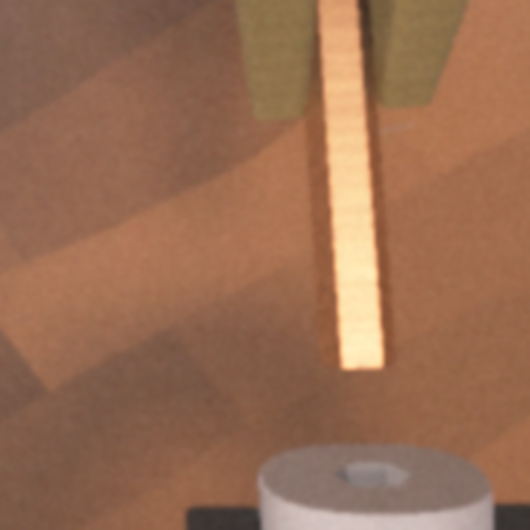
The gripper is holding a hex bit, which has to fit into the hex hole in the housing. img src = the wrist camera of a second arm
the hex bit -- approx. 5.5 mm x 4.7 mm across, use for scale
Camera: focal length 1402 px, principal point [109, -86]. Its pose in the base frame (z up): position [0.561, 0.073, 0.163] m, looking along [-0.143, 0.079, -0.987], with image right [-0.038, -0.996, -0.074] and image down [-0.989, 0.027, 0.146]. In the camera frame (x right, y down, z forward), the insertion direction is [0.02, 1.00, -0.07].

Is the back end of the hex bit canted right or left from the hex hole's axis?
left

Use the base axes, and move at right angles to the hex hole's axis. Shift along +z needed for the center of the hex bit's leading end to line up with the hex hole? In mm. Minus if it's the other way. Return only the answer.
-1

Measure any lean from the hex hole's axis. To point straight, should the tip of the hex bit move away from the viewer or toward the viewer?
away

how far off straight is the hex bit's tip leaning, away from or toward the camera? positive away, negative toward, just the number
-7°

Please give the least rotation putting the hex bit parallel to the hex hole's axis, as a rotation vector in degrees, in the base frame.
[0, -7, -1]

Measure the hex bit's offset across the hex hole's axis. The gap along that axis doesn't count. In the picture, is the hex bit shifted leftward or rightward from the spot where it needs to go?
It's shifted leftward.

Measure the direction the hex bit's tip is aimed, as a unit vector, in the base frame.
[-0.94, -0.02, 0.33]

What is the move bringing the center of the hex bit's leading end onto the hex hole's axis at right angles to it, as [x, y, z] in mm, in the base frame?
[-0.2, -0.8, -0.8]
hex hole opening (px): [372, 474]
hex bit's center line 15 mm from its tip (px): [344, 155]
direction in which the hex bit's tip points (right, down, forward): [0.04, 0.98, -0.20]
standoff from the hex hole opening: 8 mm
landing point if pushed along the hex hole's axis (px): [362, 478]
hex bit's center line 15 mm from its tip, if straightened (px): [351, 156]
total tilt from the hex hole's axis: 8°
